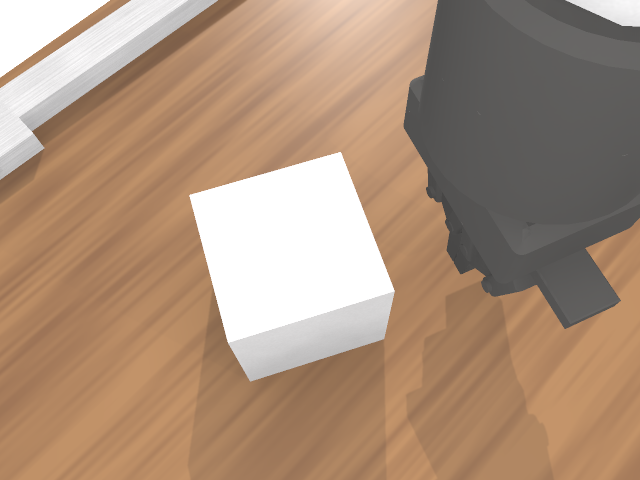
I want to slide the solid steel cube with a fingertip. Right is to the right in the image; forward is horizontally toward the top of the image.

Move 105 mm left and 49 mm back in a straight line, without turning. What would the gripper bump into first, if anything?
The solid steel cube
